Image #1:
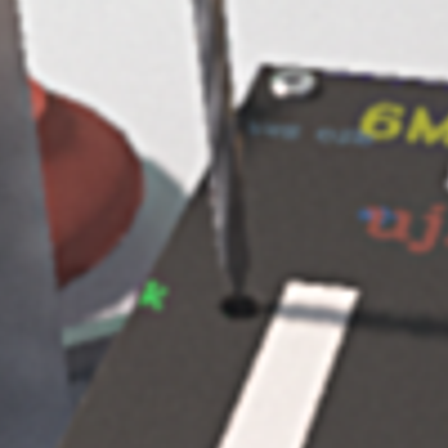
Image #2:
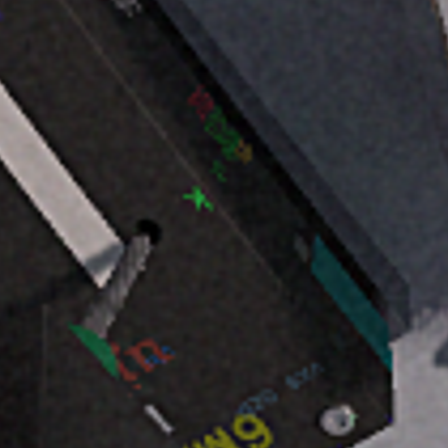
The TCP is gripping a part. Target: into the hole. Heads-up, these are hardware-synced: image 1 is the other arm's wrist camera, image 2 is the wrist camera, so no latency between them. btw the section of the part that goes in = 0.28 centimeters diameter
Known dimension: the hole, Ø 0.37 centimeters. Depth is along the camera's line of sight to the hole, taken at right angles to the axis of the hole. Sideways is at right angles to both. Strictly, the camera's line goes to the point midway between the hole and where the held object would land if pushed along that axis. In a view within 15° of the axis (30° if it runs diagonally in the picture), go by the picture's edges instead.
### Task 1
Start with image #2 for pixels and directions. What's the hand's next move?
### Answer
It's lined up and straight, so guide it straight in.
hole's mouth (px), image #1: [242, 305]
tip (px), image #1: [239, 298]
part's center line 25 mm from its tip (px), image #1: [215, 65]
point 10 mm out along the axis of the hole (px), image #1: [233, 218]
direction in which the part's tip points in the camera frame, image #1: [0.00, 0.84, 0.55]
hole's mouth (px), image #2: [146, 233]
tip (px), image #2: [146, 235]
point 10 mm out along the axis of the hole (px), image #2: [130, 261]
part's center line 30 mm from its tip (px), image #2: [91, 330]
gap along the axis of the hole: 1 mm
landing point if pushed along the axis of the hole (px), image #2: [147, 233]
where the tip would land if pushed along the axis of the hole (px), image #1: [240, 305]
